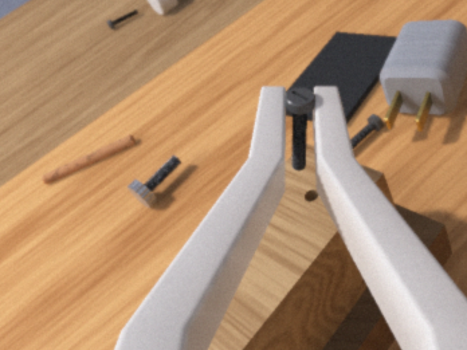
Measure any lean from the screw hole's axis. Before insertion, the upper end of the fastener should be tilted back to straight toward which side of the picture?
Left

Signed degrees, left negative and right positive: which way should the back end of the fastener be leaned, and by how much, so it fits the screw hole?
-19°

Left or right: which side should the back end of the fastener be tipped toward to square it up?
Left

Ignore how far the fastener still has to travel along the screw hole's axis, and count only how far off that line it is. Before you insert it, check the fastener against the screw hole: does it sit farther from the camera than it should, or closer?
Farther

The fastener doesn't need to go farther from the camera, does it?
No, it doesn't.
